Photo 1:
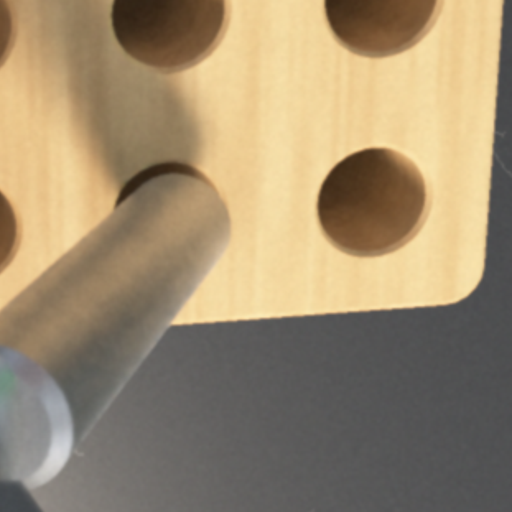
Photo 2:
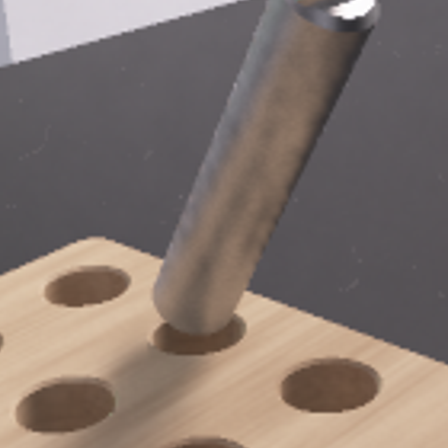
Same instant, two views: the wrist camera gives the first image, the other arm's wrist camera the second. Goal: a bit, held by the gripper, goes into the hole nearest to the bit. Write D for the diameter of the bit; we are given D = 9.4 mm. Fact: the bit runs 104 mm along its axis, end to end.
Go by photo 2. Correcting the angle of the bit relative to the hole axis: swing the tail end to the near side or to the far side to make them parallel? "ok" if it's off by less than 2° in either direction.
far side
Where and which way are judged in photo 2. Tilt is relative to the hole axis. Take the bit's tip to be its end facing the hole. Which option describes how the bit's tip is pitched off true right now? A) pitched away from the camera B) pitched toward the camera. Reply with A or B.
A
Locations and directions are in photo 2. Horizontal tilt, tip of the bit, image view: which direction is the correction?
Right
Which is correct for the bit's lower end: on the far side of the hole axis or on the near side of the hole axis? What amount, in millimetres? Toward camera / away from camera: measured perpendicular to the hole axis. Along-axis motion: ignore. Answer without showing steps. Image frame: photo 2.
near side, 0.6 mm
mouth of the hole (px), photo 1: (168, 216)
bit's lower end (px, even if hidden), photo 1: (180, 221)
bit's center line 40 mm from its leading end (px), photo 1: (29, 382)
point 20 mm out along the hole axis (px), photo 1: (250, 297)
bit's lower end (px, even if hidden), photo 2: (191, 305)
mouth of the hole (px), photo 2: (197, 330)
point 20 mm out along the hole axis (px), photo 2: (183, 166)
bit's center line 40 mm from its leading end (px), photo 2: (307, 43)
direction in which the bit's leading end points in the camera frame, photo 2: [-0.32, 0.61, 0.72]
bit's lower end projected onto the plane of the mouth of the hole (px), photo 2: (193, 333)
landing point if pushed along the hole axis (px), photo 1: (167, 209)
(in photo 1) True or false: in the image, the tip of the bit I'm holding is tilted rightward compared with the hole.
True
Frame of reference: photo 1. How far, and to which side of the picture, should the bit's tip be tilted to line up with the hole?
31.7° to the left
